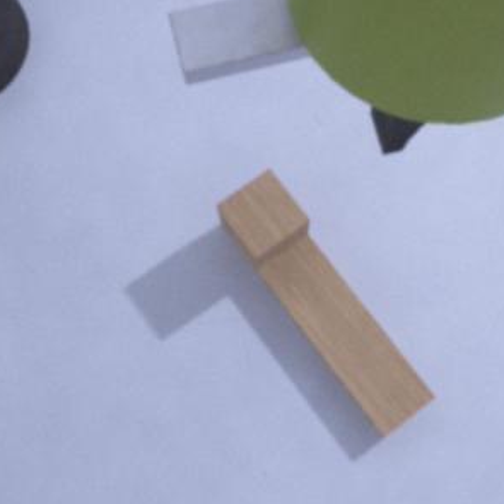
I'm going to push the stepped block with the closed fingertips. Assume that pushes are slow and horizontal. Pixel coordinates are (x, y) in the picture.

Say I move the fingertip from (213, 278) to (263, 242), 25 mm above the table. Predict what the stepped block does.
It slides, and turns clockwise by about 10° (seen from above).

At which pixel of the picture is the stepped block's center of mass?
(304, 279)
